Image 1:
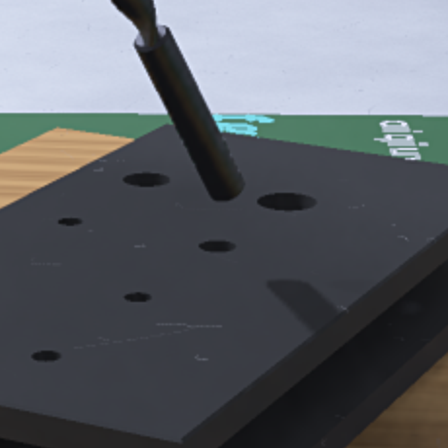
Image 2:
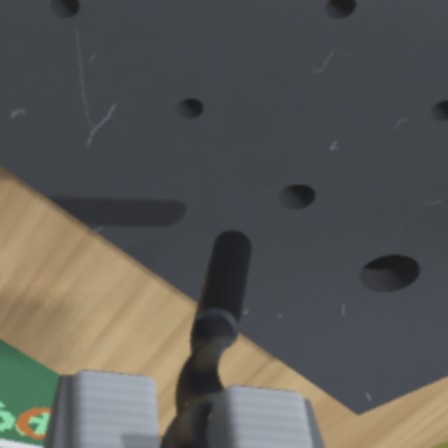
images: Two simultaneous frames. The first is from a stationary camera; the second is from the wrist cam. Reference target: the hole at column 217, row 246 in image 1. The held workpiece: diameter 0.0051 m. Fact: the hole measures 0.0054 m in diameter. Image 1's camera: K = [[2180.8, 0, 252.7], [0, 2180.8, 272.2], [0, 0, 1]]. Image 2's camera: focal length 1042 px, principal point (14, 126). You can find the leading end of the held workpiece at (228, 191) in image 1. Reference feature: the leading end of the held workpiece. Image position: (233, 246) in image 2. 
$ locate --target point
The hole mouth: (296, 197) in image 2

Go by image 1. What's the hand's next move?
Tilt the held workpiece's rear end 22° right and 23° to the far side, pivoting on its leading end. Shift the held workpiece 1 mm left and 11 mm to the far side. Then guide it straight in.
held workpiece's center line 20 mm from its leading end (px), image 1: (173, 80)
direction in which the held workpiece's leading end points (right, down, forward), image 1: [0.35, 0.69, 0.64]
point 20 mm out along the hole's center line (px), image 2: (321, 308)
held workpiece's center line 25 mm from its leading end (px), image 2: (216, 321)
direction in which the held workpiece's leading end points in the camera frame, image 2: [0.27, -0.23, 0.94]
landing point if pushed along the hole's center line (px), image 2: (223, 185)
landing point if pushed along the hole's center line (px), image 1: (227, 271)
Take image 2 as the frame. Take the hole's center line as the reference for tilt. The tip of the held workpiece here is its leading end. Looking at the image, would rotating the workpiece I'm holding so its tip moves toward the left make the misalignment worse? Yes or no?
No
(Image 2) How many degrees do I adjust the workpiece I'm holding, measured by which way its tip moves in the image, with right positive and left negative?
-6°
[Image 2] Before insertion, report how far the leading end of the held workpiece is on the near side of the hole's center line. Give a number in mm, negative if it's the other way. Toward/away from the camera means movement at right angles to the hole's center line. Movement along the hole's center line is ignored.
5
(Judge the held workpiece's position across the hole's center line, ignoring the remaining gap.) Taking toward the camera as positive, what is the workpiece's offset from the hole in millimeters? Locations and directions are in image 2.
5 mm
